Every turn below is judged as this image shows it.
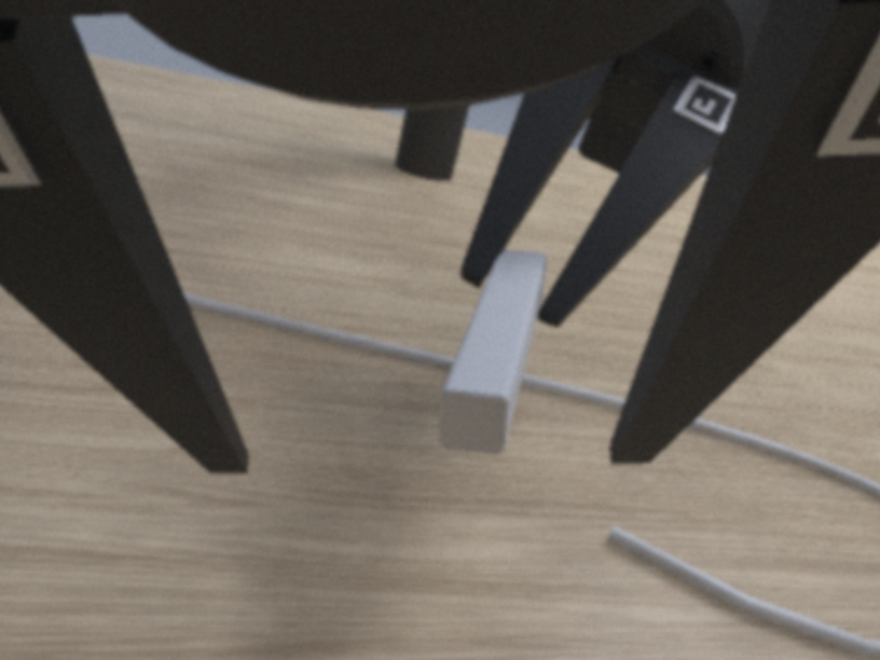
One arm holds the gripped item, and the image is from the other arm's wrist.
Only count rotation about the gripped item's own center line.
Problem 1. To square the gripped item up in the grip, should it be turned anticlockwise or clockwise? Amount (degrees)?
Clockwise, 19.1 deg

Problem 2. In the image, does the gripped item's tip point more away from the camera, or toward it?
Toward
